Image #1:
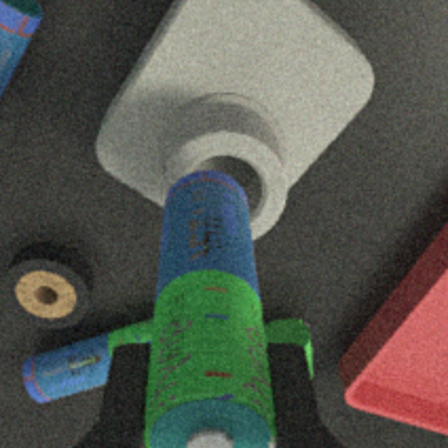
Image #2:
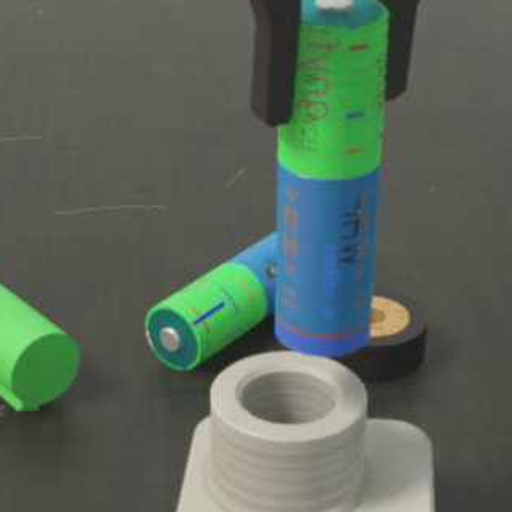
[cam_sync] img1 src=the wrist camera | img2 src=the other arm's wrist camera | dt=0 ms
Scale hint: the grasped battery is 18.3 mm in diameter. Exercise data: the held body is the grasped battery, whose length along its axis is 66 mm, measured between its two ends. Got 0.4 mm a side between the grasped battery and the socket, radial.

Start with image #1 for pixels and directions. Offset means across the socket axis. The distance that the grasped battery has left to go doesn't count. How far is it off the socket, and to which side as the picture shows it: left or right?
4.1 mm to the left

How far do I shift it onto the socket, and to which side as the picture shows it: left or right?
4.1 mm to the right

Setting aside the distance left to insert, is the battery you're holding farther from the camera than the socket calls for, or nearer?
Nearer

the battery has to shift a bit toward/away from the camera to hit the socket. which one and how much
away, 5.0 mm

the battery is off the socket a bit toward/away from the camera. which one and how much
toward, 5.0 mm
